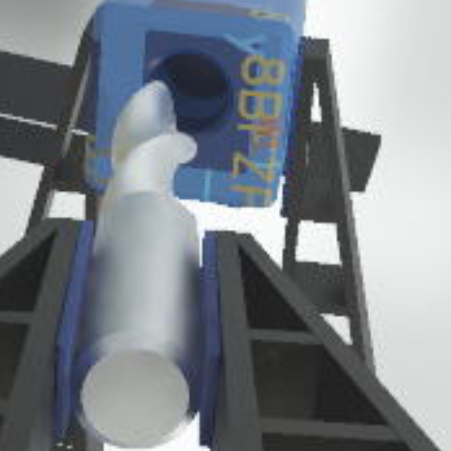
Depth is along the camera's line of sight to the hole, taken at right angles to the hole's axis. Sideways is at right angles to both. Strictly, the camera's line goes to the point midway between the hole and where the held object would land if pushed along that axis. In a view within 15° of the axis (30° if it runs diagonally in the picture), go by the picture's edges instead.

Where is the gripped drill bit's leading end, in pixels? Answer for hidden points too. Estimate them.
(156, 118)

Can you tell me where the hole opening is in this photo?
(185, 95)

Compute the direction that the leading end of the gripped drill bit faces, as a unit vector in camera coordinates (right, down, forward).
[-0.02, -0.32, 0.95]

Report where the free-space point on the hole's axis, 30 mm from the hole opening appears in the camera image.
(155, 155)

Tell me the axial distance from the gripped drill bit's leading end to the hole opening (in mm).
9

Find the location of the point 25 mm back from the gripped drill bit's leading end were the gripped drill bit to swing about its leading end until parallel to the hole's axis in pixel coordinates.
(127, 172)

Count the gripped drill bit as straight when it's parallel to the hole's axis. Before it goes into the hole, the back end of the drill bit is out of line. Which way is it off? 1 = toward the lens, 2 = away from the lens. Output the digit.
1

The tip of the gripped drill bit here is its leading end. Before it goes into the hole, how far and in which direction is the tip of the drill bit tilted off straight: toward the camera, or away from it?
4° away from the camera

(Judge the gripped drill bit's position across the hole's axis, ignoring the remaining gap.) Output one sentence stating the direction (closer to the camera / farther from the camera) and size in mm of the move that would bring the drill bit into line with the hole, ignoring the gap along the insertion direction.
Move it 3 mm closer to the camera.

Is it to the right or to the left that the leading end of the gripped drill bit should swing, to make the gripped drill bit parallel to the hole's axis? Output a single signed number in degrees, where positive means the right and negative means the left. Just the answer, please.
7

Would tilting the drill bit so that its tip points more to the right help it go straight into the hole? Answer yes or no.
yes
